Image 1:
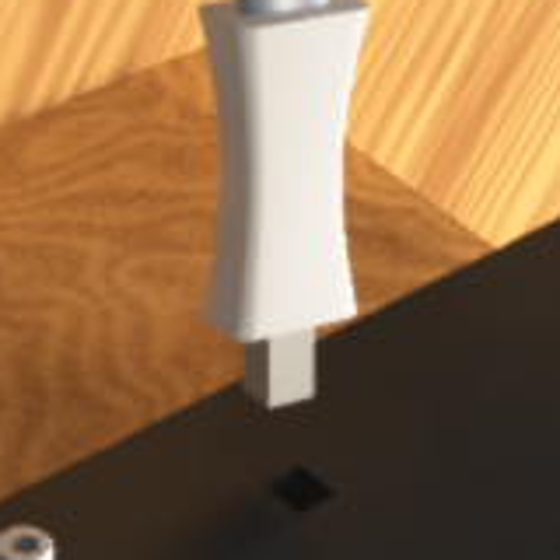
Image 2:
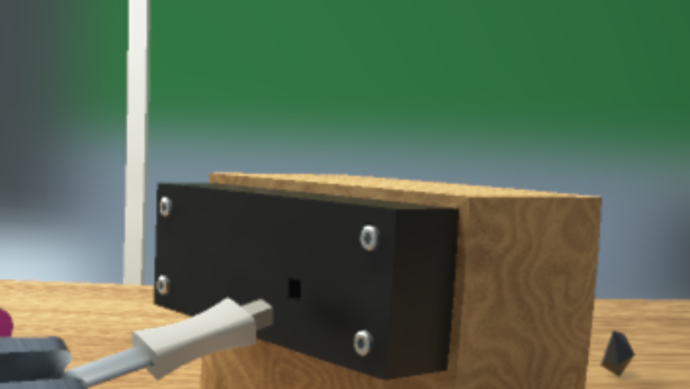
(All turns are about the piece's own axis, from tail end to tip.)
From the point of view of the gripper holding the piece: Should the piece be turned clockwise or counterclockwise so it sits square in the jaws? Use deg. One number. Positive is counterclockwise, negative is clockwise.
-30

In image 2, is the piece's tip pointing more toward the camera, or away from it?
away
